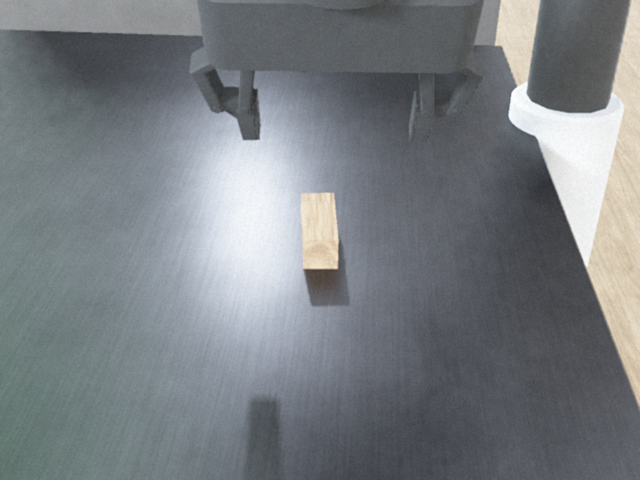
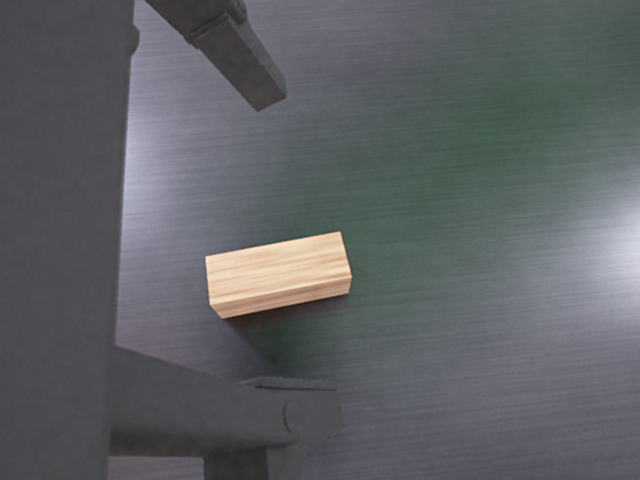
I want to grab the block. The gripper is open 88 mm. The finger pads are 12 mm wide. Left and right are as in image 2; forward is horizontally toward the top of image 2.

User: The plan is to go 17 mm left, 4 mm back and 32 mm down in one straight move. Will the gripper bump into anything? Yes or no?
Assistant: No
